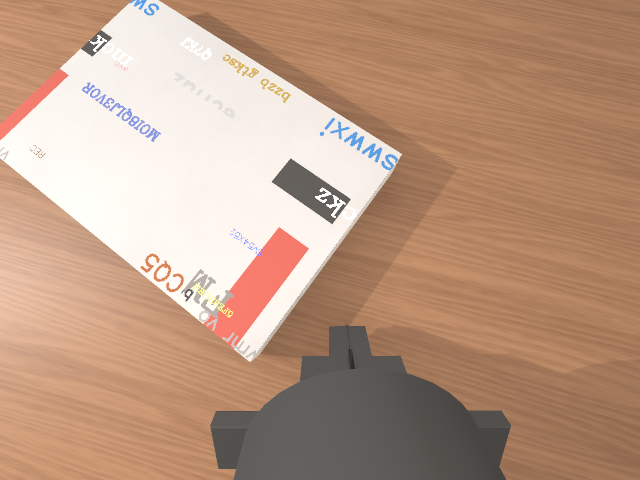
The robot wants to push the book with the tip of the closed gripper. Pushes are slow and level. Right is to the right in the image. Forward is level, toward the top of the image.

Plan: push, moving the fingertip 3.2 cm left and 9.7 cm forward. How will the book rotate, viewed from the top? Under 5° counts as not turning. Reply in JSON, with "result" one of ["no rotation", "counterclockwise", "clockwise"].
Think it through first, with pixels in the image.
The push goes from (346, 343) to (285, 157).
In the image, it goes mostly up.
The center of mass is at (196, 157).
The push's line passes right of the center of mass.
Pushing up, right of the center of mass, turns it counterclockwise.
Answer: {"result": "counterclockwise"}

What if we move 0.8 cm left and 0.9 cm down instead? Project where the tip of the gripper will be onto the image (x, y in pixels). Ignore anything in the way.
(328, 340)

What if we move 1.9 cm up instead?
(349, 350)

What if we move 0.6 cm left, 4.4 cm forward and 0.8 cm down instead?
(332, 256)

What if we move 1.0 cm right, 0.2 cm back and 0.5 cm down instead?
(365, 346)

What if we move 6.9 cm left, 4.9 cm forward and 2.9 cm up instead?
(183, 230)
